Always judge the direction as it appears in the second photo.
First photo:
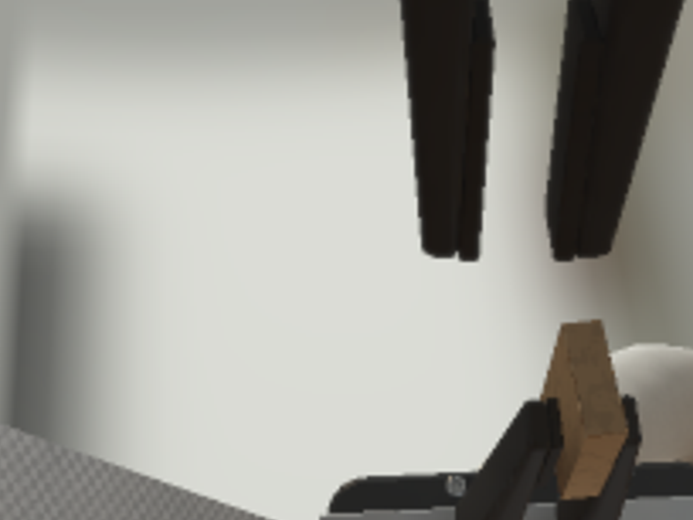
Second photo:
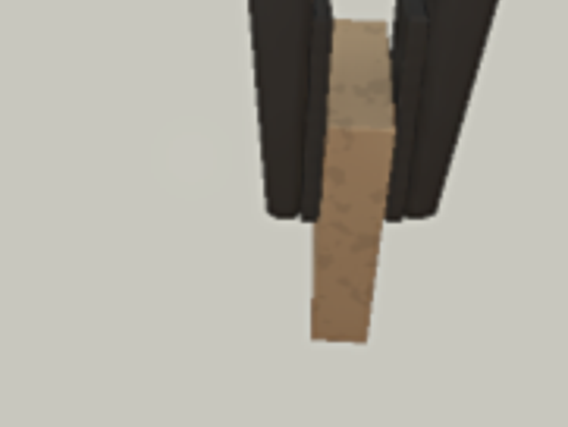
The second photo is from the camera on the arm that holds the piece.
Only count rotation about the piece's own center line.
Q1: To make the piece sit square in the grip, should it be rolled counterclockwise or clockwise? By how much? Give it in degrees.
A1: Counterclockwise, 4 deg
